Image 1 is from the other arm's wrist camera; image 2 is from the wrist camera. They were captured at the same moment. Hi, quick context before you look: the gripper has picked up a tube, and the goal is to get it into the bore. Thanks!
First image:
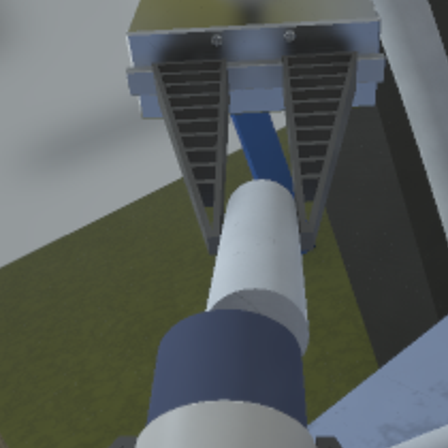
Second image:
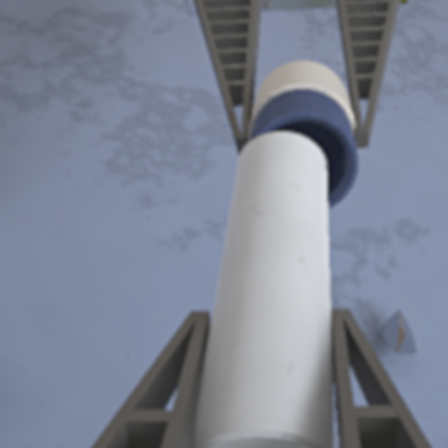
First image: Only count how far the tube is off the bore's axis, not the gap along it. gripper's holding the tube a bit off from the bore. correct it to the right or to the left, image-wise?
to the left
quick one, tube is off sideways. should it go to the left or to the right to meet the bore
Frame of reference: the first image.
to the left
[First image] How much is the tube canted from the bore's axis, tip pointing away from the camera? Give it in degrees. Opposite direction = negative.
-16
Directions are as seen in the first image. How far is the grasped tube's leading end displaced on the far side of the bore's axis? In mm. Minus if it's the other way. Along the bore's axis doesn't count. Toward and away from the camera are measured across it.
-2.0
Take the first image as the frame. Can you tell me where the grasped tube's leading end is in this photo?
[255, 335]
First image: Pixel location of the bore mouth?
[230, 358]
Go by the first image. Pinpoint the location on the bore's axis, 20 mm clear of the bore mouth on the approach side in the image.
[232, 298]
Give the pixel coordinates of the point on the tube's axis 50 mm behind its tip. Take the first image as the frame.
[259, 250]
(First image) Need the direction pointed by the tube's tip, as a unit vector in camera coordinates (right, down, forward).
[-0.03, 0.39, -0.92]
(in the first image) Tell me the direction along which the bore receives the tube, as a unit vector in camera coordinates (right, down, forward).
[0.00, 0.63, -0.78]
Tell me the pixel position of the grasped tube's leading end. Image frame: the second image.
[281, 167]
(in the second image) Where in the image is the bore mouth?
[302, 165]
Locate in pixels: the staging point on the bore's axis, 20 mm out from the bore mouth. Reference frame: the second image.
[303, 195]
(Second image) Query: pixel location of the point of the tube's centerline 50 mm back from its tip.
[272, 312]
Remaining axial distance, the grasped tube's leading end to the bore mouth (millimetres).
5.4 mm
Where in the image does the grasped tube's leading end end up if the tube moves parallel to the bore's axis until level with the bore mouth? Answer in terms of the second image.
[282, 160]
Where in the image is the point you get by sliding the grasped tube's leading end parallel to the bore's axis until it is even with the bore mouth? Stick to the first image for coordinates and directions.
[255, 352]
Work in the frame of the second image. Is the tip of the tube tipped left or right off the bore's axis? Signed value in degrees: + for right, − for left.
0
